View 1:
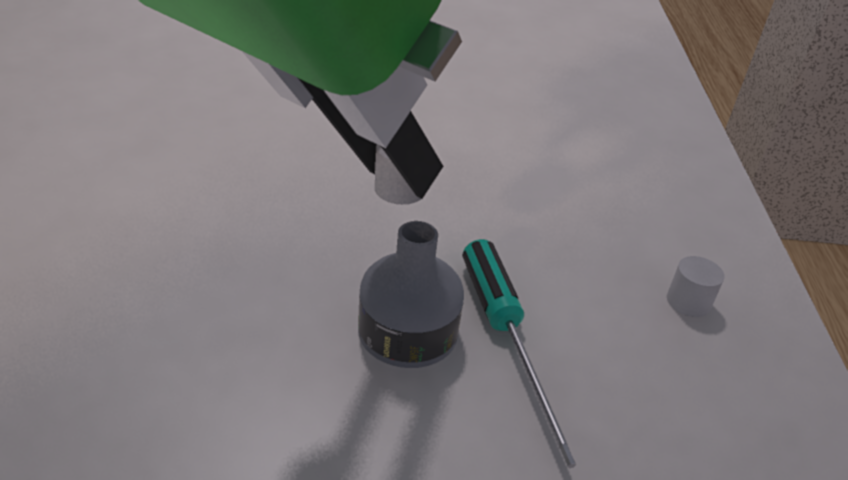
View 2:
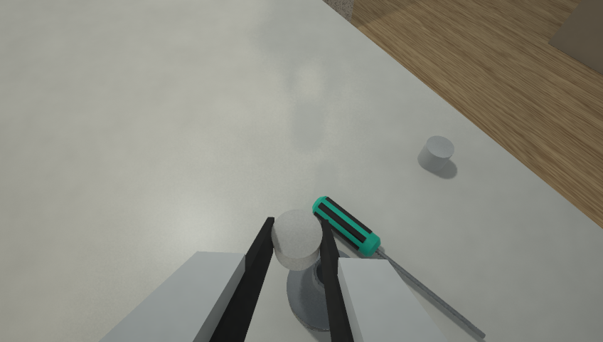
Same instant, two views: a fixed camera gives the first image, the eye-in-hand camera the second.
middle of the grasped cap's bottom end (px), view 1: (400, 189)

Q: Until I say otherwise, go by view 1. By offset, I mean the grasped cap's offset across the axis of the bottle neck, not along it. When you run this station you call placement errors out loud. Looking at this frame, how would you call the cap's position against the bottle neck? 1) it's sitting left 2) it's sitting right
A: 1

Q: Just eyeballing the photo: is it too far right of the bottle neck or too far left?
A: It's too far left.
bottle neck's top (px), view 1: (418, 232)

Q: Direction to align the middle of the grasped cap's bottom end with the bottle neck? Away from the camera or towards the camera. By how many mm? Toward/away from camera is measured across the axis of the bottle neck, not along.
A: 18.1 mm towards

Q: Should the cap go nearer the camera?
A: Yes
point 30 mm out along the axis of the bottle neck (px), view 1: (424, 176)
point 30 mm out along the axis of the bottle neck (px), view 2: (336, 255)
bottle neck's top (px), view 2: (330, 271)
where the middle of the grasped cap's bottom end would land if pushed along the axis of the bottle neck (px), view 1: (398, 206)
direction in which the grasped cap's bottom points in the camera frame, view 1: [-0.09, 0.78, 0.62]
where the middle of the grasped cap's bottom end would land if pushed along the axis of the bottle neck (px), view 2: (297, 253)
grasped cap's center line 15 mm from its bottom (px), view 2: (296, 238)
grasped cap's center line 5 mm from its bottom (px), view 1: (401, 180)
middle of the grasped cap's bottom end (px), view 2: (297, 247)

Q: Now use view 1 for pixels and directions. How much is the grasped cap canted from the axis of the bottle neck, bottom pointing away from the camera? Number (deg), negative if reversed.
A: 0
